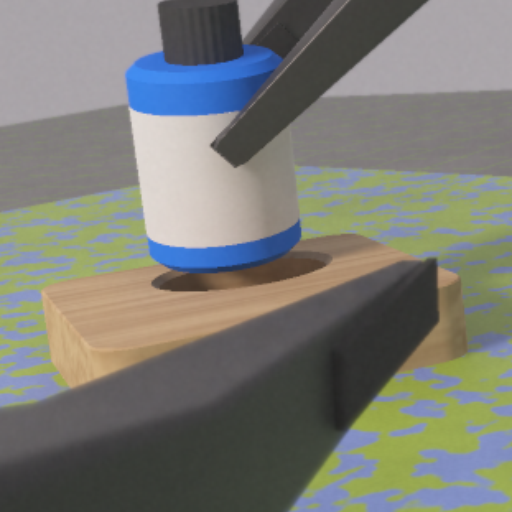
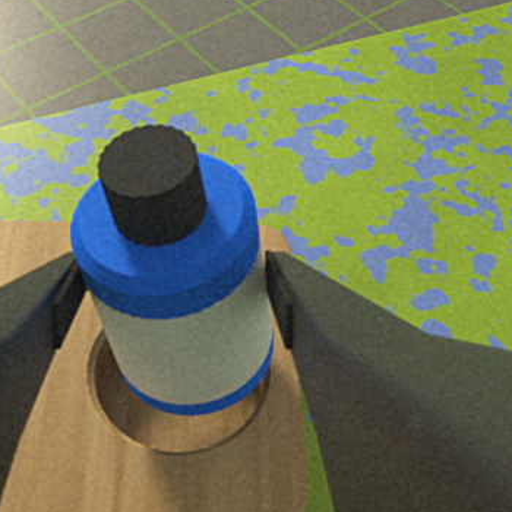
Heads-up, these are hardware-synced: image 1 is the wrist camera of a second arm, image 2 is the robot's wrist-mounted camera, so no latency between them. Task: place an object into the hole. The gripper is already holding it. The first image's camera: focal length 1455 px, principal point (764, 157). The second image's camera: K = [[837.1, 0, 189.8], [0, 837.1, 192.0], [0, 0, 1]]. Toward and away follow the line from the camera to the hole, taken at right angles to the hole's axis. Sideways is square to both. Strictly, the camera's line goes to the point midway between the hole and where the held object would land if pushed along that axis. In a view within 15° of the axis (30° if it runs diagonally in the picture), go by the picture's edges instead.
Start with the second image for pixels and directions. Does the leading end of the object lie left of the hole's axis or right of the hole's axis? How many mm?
right, 3.7 mm
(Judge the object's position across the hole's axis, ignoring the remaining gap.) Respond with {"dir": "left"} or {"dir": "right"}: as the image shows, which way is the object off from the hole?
{"dir": "right"}
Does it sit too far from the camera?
Yes.
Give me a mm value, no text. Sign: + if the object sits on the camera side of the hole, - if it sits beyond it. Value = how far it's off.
-1.9
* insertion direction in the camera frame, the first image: [0.07, 0.99, 0.15]
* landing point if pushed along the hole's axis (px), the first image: (230, 269)
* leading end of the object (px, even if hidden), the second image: (196, 349)
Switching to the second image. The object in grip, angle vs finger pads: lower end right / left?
right
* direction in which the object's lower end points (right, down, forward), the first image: [0.01, 0.96, 0.28]
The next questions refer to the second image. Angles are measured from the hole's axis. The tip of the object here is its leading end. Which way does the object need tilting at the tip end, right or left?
Left
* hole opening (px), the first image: (243, 270)
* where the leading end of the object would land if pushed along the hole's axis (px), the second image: (196, 359)
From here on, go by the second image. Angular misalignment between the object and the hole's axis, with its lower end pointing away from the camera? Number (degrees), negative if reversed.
-2
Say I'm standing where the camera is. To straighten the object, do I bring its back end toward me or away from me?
Toward
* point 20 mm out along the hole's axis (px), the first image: (232, 180)
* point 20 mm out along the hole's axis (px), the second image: (177, 314)
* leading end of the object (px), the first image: (227, 251)
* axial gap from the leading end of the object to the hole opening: 4.1 mm
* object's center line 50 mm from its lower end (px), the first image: (200, 26)
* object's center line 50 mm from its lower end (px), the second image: (153, 182)
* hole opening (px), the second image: (178, 367)
